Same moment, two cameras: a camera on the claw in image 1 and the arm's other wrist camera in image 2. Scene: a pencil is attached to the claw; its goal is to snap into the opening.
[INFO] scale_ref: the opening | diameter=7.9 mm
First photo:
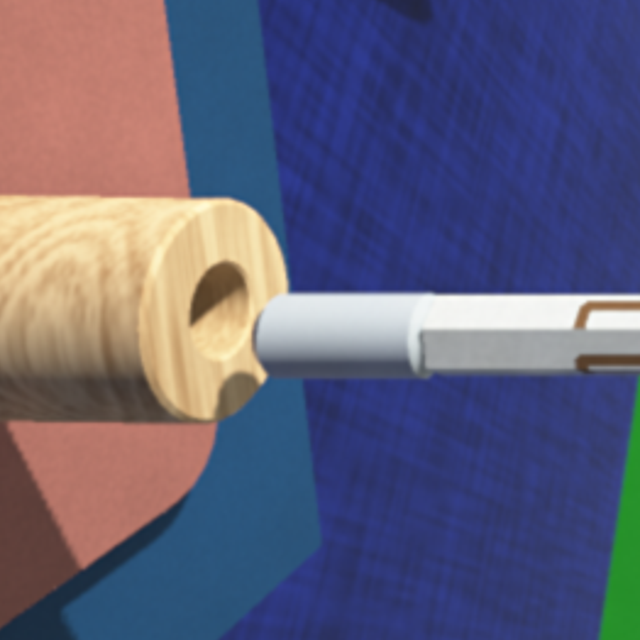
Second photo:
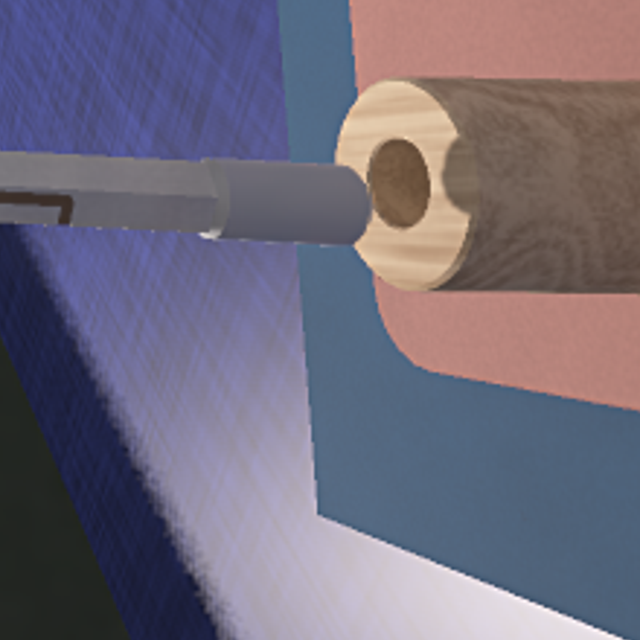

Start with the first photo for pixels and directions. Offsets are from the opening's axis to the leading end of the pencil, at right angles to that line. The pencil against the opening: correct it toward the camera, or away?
away

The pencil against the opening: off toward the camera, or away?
toward the camera

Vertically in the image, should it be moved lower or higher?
Higher

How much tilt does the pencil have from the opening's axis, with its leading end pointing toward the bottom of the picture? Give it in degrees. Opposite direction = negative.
1

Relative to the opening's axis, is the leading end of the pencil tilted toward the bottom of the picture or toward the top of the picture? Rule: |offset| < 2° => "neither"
neither

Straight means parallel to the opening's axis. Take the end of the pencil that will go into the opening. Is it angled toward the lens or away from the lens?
Toward the lens

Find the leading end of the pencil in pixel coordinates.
(268, 336)

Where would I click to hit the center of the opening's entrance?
(223, 310)

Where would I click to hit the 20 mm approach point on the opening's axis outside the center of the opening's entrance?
(462, 314)

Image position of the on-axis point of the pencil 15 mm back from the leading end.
(454, 336)

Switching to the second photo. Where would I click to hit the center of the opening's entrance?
(397, 182)

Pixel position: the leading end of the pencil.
(355, 206)

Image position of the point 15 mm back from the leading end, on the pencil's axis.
(184, 196)

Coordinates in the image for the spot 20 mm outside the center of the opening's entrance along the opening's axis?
(174, 179)

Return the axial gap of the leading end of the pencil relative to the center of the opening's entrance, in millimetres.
4.9 mm

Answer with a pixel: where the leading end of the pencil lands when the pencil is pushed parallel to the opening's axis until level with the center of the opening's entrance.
(410, 206)

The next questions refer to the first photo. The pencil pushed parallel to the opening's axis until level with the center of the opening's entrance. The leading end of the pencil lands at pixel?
(209, 335)
